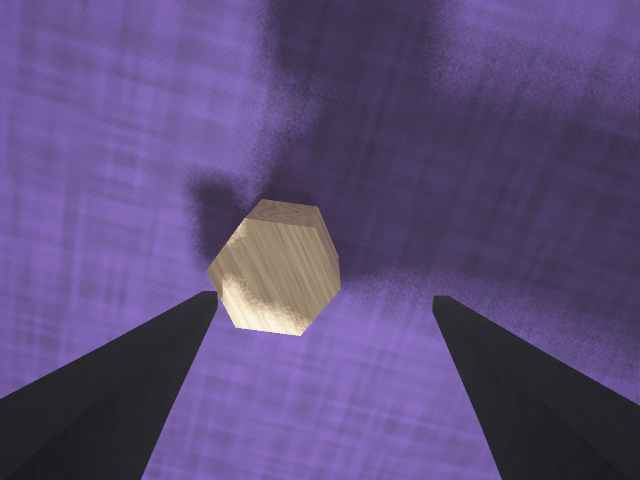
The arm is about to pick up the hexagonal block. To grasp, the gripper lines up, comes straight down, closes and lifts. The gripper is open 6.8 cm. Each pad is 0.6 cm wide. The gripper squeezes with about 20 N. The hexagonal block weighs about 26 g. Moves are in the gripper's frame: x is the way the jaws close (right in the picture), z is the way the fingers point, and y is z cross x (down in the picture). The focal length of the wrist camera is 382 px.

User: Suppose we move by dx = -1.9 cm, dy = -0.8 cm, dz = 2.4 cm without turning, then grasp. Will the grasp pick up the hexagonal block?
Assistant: Yes.

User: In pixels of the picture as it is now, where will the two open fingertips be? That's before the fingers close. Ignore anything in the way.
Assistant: [183, 251] and [365, 254]
